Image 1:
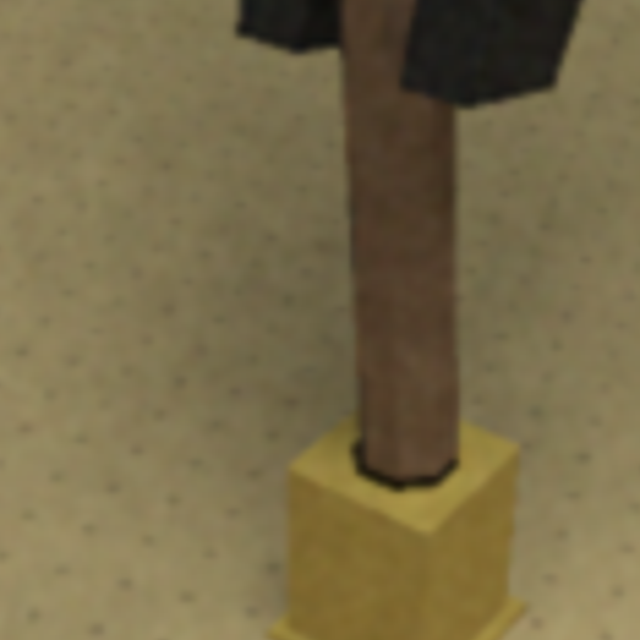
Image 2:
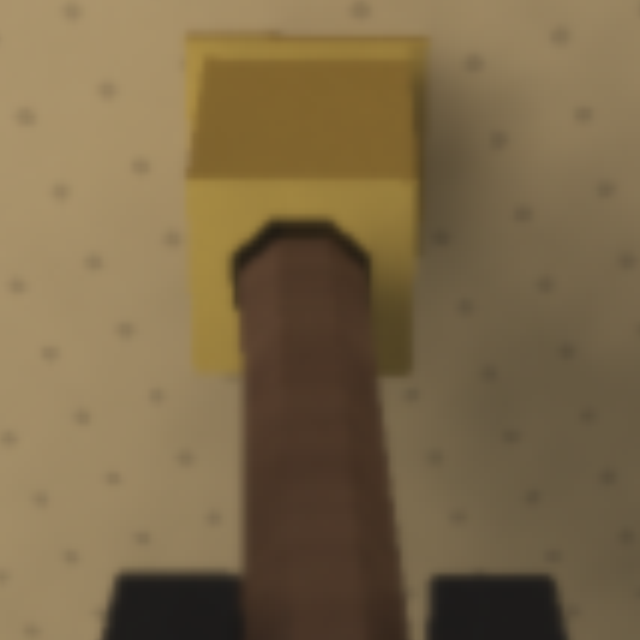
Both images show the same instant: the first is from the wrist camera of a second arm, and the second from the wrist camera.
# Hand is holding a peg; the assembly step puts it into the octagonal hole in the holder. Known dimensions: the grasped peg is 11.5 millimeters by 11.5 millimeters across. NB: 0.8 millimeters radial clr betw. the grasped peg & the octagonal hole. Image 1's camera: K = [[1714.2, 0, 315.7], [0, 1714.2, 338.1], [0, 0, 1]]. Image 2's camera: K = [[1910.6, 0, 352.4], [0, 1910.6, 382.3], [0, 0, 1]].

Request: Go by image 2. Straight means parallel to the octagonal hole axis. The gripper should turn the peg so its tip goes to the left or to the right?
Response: So the tip goes to the right.
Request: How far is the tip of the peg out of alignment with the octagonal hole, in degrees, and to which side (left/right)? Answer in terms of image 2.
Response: 3 degrees, left
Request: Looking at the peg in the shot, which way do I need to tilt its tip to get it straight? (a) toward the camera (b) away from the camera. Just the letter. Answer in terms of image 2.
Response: a
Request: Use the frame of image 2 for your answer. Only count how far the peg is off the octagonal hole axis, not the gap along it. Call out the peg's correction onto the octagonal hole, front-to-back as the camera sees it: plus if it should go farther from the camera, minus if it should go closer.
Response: -1.1 mm
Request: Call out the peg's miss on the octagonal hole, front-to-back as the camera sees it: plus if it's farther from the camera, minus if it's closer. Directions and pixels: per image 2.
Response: +1.1 mm
